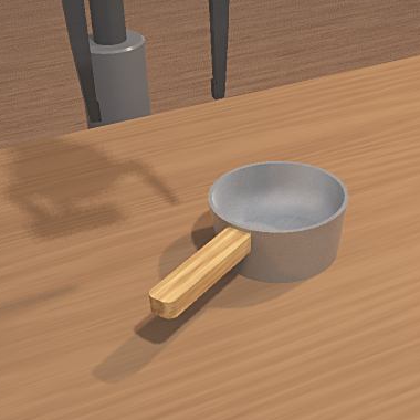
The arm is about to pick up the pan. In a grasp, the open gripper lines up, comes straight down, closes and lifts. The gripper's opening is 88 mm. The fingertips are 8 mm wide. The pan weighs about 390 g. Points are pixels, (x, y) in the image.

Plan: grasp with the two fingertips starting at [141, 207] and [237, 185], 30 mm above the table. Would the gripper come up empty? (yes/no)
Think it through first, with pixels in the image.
Way in: clear.
Between the pads: nothing. They close 4 mm to the side of it.
Answer: yes
